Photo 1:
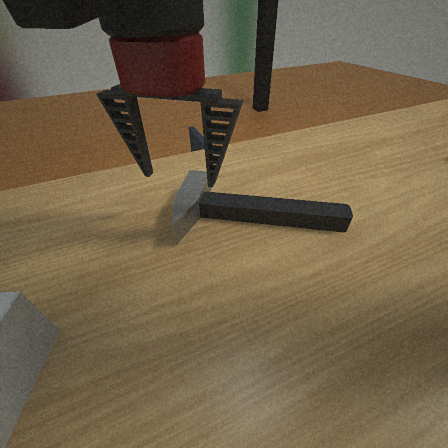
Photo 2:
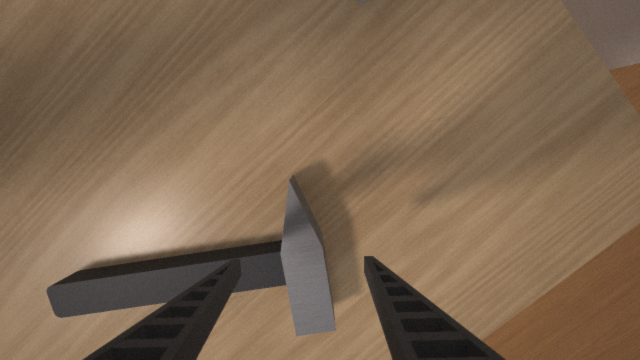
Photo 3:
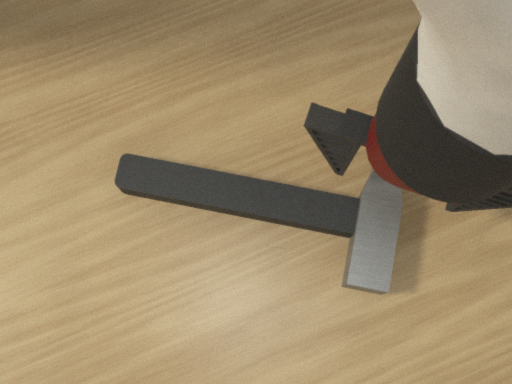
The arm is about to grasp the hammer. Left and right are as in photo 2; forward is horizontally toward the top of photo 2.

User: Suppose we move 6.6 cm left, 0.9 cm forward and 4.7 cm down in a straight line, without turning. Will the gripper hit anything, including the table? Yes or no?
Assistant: Yes
